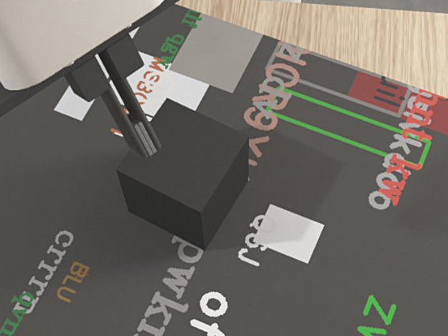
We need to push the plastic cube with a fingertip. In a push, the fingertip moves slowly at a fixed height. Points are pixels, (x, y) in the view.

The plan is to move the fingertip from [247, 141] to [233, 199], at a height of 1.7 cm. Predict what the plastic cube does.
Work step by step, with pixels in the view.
In the view, it goes mostly down.
The center of mass is at [186, 175]. Projected to the push's height, it's at [187, 185].
The push's line passes right of the center of mass.
Pushing down, right of the center of mass, turns it clockwise.
Answer: It slides, and turns clockwise by about 20° (seen from above).
